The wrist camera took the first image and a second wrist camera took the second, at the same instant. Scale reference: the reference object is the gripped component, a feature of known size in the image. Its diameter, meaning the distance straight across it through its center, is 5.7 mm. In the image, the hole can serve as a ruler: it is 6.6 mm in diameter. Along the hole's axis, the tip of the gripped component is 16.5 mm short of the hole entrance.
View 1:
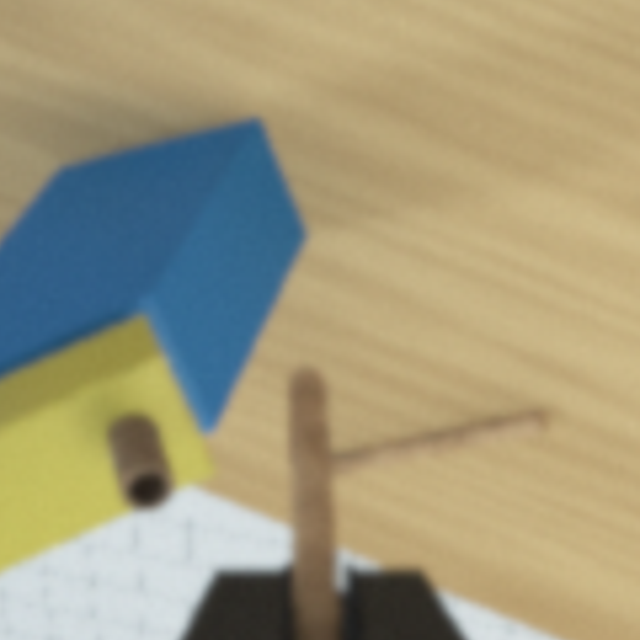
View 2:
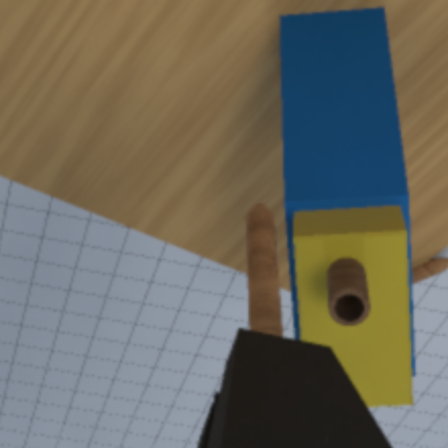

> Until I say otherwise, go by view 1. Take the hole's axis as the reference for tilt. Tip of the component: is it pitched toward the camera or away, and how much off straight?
Toward, 3.6°
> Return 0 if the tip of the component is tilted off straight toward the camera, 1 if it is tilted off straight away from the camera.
0
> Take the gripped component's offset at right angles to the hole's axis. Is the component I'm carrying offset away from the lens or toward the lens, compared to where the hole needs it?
It's offset toward the lens.
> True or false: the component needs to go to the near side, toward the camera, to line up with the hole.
False
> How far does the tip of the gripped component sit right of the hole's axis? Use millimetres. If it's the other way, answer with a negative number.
29
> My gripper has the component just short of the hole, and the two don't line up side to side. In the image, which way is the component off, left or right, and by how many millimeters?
Right, 29 mm
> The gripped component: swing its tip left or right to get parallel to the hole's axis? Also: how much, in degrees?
14.2 degrees left
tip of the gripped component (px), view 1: [306, 371]
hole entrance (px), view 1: [148, 489]
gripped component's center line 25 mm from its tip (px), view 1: [311, 476]
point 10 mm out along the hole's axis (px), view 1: [157, 521]
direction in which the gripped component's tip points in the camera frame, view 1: [0.00, -0.55, 0.84]
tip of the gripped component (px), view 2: [259, 208]
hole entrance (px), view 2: [349, 308]
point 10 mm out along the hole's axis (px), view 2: [351, 327]
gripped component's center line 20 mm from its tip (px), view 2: [262, 269]
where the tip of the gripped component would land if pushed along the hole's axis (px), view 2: [262, 182]
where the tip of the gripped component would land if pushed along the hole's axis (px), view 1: [281, 326]
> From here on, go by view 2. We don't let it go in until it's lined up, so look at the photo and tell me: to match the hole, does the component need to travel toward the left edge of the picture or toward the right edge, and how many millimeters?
Toward the right edge, 19 mm
